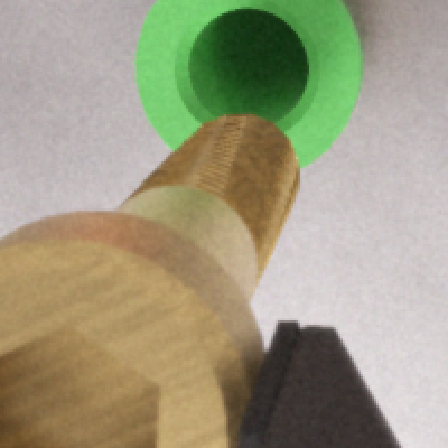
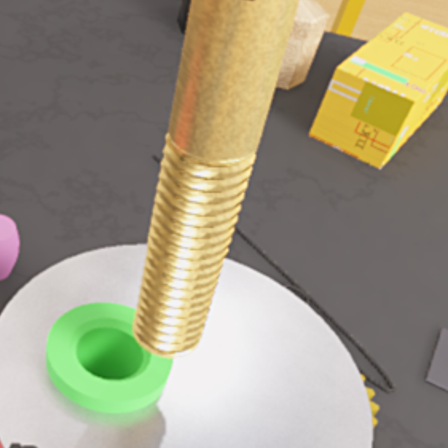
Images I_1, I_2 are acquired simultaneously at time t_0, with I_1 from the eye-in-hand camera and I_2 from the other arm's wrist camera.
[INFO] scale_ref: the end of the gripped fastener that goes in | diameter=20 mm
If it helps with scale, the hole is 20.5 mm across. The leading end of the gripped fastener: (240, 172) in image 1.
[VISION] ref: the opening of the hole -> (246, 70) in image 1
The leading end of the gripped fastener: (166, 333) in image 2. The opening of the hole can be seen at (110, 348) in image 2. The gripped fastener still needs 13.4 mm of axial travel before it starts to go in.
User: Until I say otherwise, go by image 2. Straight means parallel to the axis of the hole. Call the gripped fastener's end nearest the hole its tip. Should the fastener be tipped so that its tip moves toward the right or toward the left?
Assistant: Its tip should move toward the left.
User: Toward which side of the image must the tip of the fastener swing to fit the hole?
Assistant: Left
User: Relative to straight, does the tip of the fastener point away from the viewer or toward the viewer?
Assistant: toward
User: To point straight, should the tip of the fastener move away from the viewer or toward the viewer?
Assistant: away
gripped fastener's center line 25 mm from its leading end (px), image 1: (218, 204)
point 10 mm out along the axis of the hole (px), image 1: (237, 80)
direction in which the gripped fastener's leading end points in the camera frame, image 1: [0.07, -0.12, 0.99]
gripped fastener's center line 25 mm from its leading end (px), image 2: (182, 265)
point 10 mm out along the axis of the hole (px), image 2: (115, 326)
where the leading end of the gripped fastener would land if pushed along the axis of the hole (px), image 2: (157, 362)
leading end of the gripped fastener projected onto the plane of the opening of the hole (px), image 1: (252, 154)
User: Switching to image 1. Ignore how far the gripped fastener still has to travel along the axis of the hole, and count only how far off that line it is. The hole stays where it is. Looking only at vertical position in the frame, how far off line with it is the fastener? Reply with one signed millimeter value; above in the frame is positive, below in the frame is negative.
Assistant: -14.3 mm
